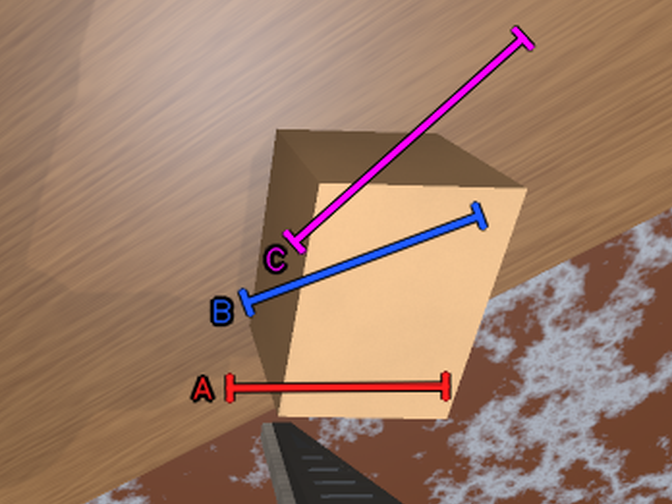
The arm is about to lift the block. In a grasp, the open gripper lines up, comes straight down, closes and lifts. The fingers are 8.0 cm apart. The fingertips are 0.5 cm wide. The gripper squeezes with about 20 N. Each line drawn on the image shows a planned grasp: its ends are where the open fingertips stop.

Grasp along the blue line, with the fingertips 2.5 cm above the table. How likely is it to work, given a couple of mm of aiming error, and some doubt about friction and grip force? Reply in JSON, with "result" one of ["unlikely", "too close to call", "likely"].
{"result": "likely"}
